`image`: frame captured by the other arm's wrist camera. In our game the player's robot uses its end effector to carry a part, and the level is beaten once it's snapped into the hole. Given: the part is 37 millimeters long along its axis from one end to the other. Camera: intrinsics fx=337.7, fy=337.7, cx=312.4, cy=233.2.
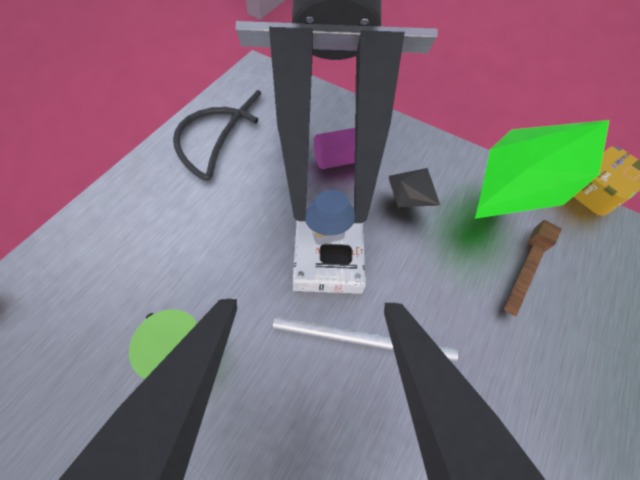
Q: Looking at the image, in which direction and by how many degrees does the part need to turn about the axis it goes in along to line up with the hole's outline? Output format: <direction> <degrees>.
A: clockwise 16.9
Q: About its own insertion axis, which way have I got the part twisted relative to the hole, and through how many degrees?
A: Counterclockwise, through 16.9 degrees.
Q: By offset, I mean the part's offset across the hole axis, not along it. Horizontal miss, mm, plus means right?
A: -7.6 mm
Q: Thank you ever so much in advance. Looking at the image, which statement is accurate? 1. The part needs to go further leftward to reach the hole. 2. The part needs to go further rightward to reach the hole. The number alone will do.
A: 2
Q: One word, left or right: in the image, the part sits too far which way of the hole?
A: left
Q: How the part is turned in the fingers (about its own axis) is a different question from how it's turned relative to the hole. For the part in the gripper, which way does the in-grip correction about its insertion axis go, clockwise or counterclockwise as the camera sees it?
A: clockwise
